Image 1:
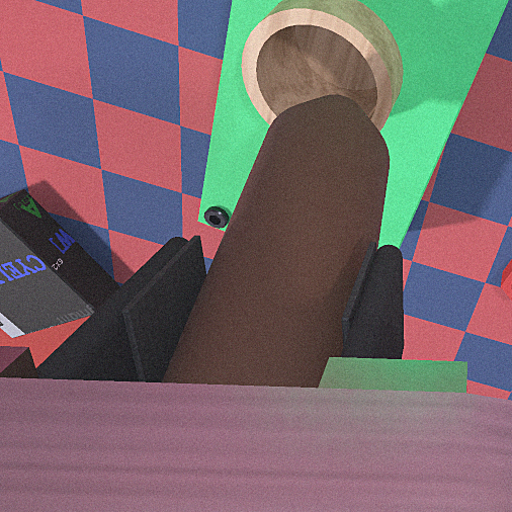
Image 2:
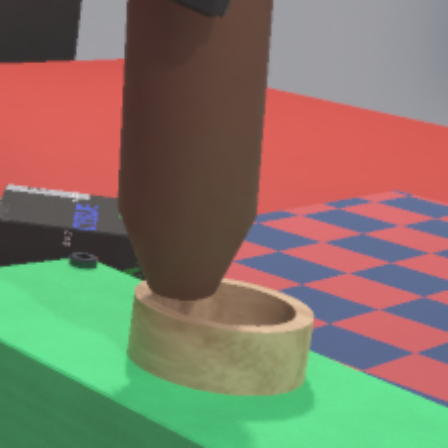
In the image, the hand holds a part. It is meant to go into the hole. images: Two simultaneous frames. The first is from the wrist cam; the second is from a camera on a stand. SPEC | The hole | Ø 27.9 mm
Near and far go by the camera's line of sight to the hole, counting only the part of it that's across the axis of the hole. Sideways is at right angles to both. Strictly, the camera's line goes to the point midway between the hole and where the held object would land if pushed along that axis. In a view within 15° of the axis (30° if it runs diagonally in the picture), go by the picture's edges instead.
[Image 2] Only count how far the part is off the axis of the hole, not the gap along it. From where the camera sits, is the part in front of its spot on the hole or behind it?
in front
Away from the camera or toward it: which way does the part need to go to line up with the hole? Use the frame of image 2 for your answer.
away
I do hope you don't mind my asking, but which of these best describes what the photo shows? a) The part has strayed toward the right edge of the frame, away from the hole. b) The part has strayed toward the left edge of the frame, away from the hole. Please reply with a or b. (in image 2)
b
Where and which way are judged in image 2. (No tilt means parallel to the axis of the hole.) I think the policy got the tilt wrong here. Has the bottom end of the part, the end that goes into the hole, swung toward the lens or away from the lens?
away
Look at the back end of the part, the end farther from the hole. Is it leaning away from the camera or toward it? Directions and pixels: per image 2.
Toward it
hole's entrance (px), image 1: (316, 85)
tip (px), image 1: (337, 120)
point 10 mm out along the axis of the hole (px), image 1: (302, 106)
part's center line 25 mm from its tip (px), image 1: (321, 181)
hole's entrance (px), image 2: (223, 302)
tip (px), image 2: (181, 286)
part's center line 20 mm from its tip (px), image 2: (187, 188)
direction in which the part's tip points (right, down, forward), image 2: [-0.02, 0.96, 0.28]
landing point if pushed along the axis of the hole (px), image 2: (180, 298)
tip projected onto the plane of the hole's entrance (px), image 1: (340, 115)
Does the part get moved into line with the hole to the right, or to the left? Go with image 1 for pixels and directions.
left
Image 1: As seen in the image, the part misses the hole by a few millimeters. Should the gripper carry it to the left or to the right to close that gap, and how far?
To the left, 7.9 mm
